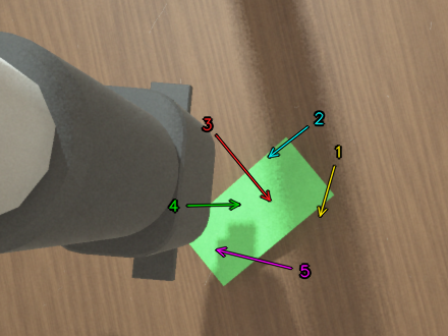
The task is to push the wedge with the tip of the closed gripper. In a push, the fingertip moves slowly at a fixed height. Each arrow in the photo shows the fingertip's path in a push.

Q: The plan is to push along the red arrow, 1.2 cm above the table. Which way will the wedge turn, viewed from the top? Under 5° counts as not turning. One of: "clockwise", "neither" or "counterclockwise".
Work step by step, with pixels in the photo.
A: The push goes from (216, 135) to (269, 200).
In the photo, it goes mostly down.
The center of mass is at (269, 201).
The push's line passes through the center of mass.
Pushing down, through the center of mass, slides it with almost no turn.
Answer: neither
